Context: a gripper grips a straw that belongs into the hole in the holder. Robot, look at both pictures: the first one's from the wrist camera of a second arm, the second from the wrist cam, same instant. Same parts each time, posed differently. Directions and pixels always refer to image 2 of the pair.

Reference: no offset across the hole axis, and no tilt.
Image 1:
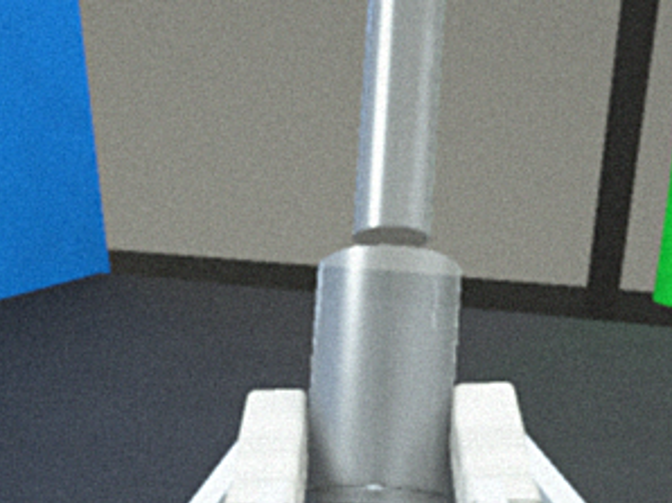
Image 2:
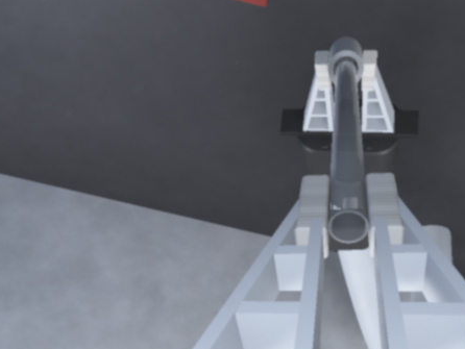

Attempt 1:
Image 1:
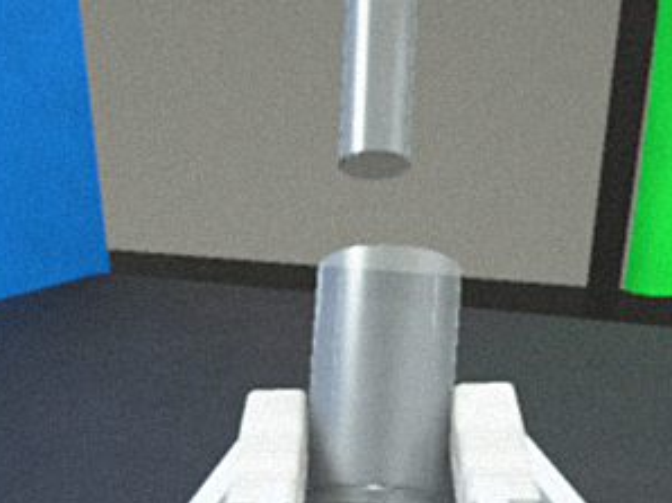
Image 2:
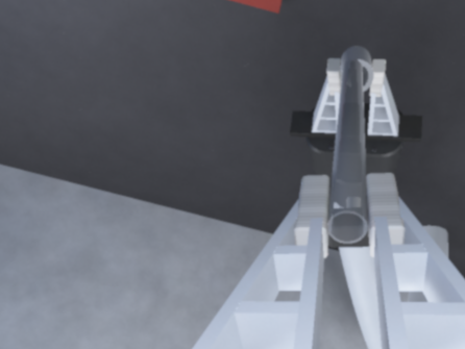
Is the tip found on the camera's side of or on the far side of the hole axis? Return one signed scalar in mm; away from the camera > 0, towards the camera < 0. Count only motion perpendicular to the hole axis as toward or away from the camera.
-10

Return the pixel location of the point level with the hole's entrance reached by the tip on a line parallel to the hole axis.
[351, 59]

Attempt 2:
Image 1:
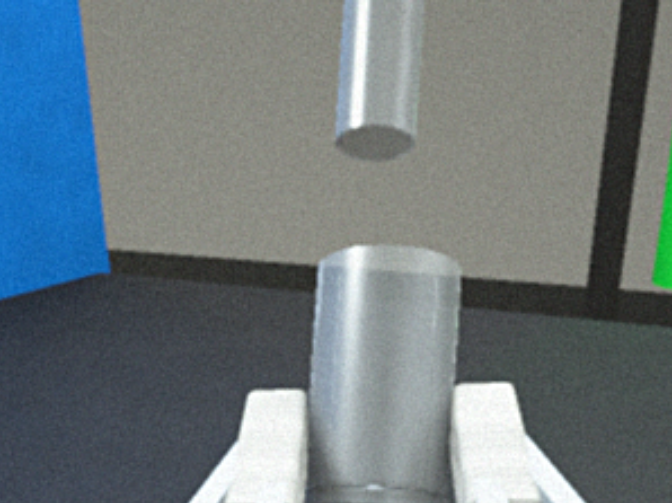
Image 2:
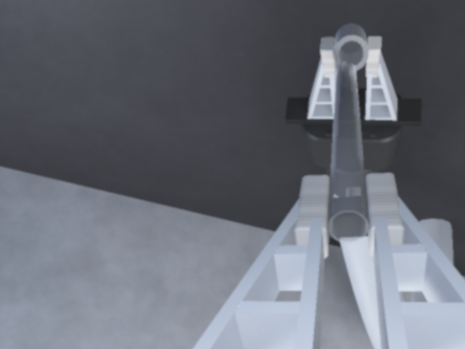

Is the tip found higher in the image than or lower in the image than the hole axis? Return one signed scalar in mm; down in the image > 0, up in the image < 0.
5

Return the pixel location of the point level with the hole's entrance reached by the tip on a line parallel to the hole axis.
[345, 63]

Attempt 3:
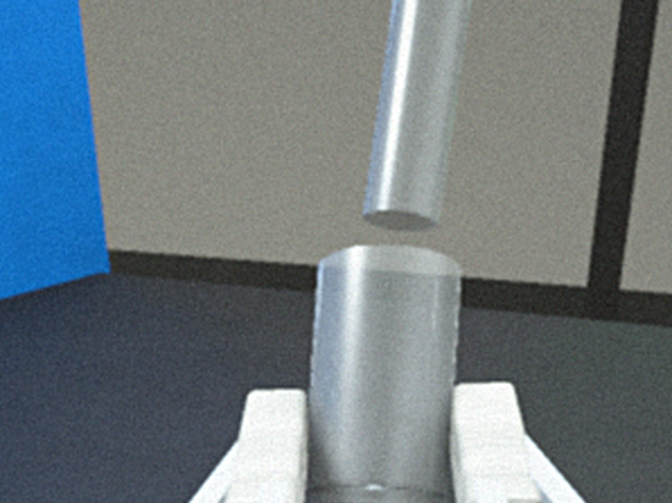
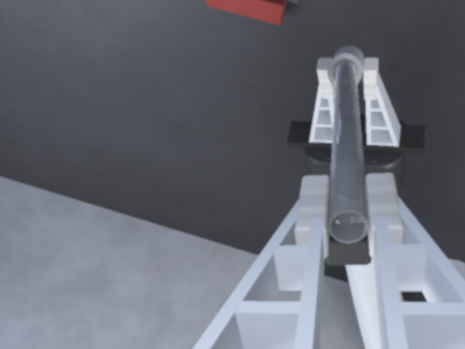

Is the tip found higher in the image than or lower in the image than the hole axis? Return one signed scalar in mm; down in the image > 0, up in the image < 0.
-2

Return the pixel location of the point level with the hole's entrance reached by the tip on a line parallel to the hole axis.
[346, 68]

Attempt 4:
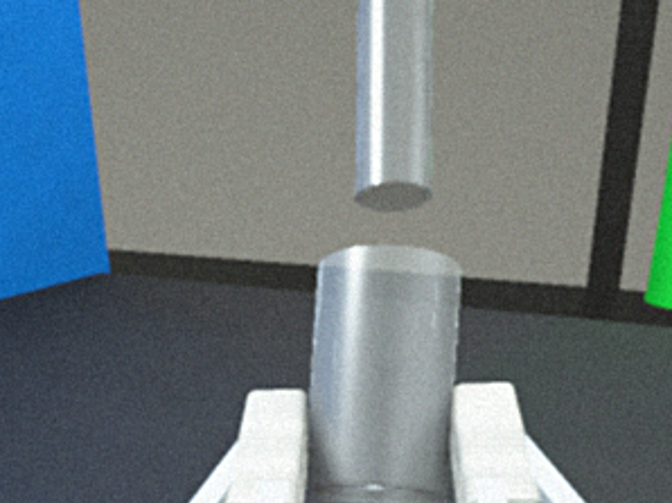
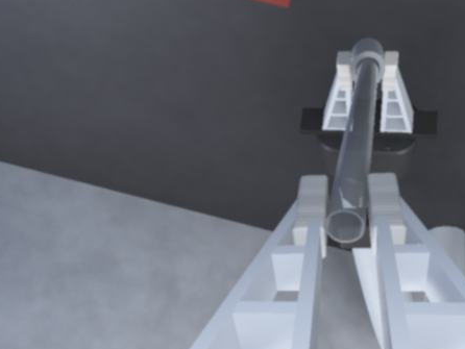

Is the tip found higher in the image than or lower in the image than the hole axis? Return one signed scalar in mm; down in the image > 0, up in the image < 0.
-2

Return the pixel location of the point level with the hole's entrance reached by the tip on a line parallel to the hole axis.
[367, 65]
